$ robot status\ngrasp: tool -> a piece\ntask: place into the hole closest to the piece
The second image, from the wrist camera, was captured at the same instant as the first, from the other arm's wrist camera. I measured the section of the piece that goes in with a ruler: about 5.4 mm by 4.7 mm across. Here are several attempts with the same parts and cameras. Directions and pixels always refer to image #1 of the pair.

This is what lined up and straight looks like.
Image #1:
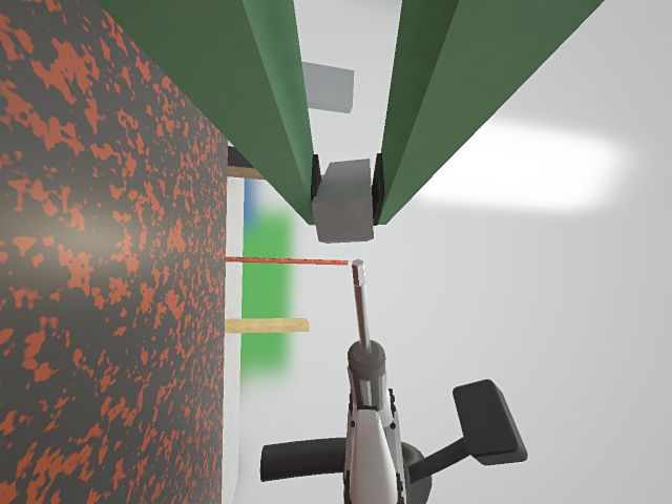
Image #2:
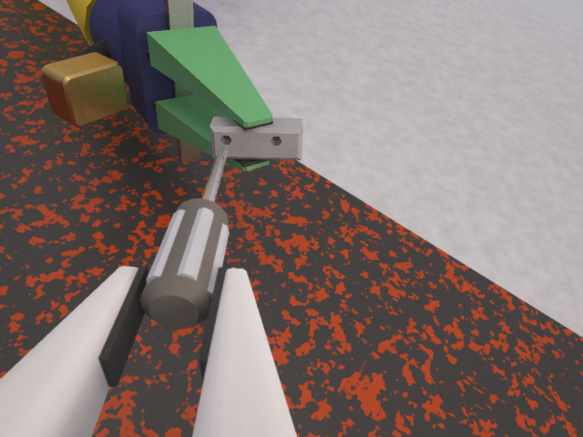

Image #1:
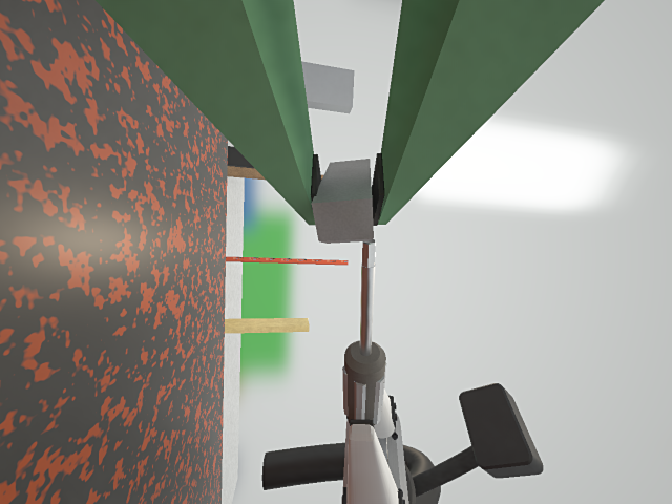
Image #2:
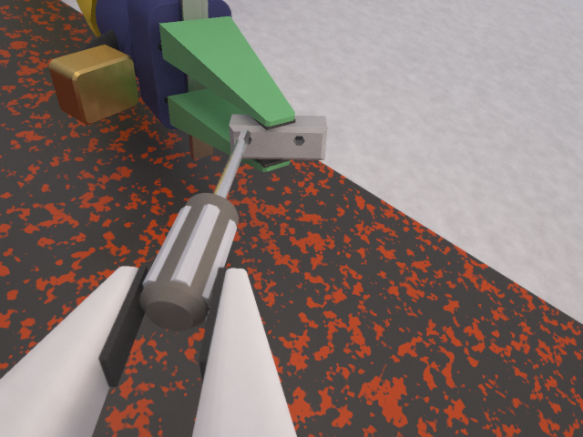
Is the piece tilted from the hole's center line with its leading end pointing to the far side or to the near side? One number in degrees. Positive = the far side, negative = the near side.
7

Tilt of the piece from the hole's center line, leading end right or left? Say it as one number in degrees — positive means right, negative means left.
5

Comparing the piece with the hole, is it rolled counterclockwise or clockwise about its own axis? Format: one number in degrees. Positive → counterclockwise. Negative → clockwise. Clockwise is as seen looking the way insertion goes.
5

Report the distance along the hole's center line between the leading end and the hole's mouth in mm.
4 mm
